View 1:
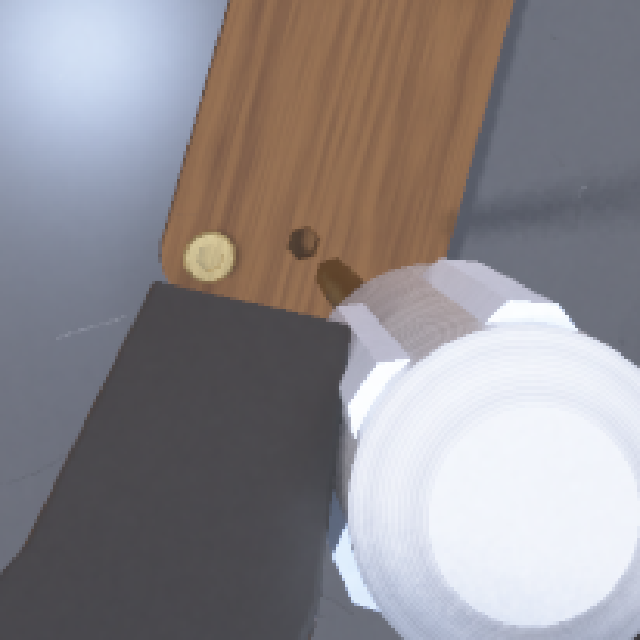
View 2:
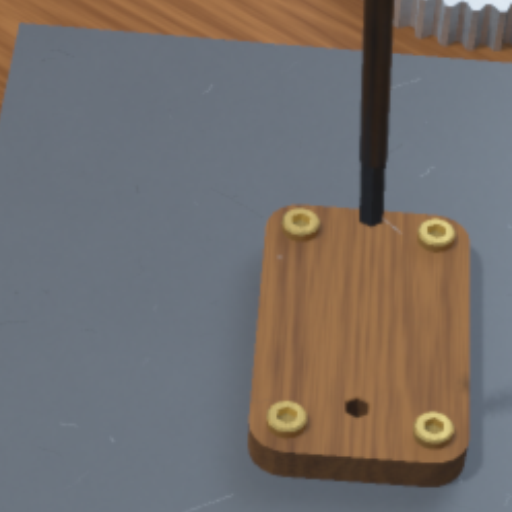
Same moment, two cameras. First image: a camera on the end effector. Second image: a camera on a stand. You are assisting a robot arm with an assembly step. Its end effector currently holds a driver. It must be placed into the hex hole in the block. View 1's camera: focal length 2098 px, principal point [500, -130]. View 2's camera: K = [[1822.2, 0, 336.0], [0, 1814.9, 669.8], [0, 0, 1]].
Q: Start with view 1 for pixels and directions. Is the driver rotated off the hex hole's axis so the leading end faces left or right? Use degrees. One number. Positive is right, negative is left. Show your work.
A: Leading end at [332, 274]
50 mm back along its center line: [376, 326]
If it were straight, that would be at [408, 345]
The difference has a component of 32.6 px left
At about 13.14 px/mm, that's 32.6 / 13.14 = 2.5 mm
Its back end leans asin(2.5 / 50) = 3° that way, so its leading end points right
Final answer: 3
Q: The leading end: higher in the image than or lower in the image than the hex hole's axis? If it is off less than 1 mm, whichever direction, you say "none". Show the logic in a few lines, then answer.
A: Leading end at [332, 274], hex hole at [304, 243]
Gap along the axis ≈ 36.9 mm
Pushed straight in, it lands at [295, 240]
Its miss has a component of 3.1 px toward the top of the picture
Scale that way ≈ 8.67 px/mm
Offset = 3.1 / 8.67 = 0.4 mm
Final answer: none
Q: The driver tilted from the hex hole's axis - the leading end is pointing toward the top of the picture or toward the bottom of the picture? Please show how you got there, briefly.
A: Leading end at [332, 274]
50 mm back along its center line: [376, 326]
If it were straight, that would be at [408, 345]
The difference has a component of 19.6 px toward the top of the picture
At about 13.39 px/mm, that's 19.6 / 13.39 = 1.5 mm
Its back end leans asin(1.5 / 50) = 2° that way, so its leading end points toward the bottom of the picture
Final answer: down
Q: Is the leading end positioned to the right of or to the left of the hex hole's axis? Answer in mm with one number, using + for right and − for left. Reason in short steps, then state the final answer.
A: Leading end at [332, 274], hex hole at [304, 243]
Gap along the axis ≈ 36.9 mm
Pushed straight in, it lands at [295, 240]
Its miss has a component of 8.5 px left
Scale that way ≈ 8.61 px/mm
Offset = 8.5 / 8.61 = 1.0 mm
Final answer: -1.0
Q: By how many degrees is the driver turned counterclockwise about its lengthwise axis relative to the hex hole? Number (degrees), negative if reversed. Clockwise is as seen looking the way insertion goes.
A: 2
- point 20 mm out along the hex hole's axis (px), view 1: [323, 261]
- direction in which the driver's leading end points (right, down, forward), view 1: [-0.14, 0.11, 0.98]
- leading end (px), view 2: [371, 219]
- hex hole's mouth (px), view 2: [357, 407]
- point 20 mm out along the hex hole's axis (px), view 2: [368, 311]
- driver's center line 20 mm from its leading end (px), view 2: [375, 93]
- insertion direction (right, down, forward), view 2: [-0.07, 0.54, 0.84]
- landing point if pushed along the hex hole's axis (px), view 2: [350, 406]
